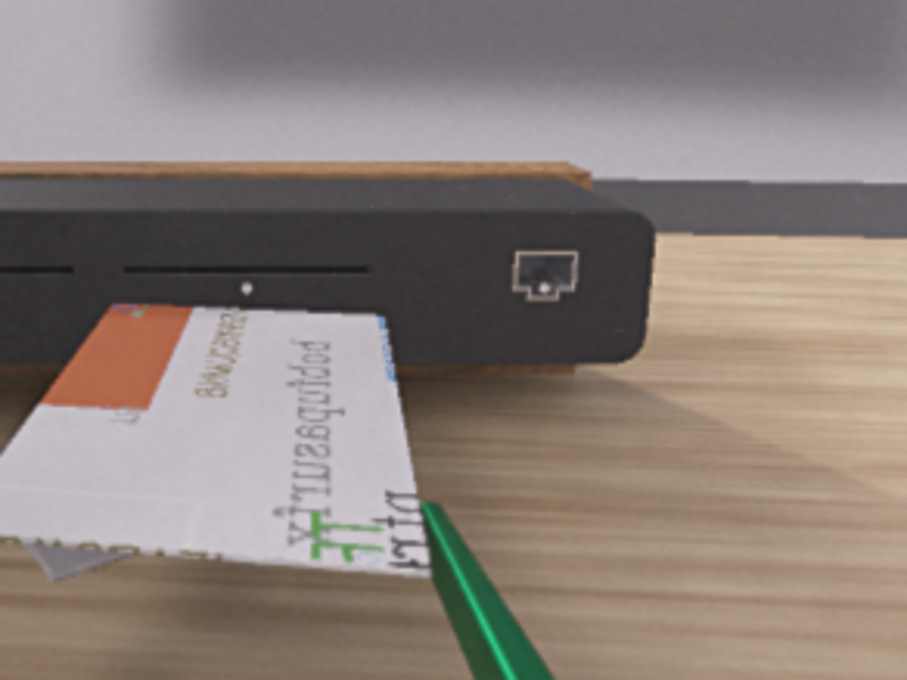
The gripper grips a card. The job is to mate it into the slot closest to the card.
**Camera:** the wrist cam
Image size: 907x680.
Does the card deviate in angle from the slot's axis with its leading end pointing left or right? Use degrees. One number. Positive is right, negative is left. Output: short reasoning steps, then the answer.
Leading end at (245, 311)
50 mm back along its center line: (216, 416)
If it were straight, that would be at (265, 420)
The difference has a component of 47.3 px left
At about 6.77 px/mm, that's 47.3 / 6.77 = 7.0 mm
Its back end leans asin(7.0 / 50) = 8° that way, so its leading end points right
Answer: 8
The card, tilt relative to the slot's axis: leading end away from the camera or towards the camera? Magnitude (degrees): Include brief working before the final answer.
Leading end at (245, 311)
50 mm back along its center line: (216, 416)
If it were straight, that would be at (265, 420)
The difference has a component of 11.4 px towards the camera
At about 6.32 px/mm, that's 11.4 / 6.32 = 1.8 mm
Its back end leans asin(1.8 / 50) = 2° that way, so its leading end points away from the camera
Answer: 2 degrees away
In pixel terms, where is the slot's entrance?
(247, 270)
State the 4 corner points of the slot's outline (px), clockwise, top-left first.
(127, 267), (367, 267), (367, 274), (127, 274)
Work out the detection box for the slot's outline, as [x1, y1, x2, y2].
[127, 267, 367, 274]
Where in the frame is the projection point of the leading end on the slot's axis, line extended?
(253, 300)
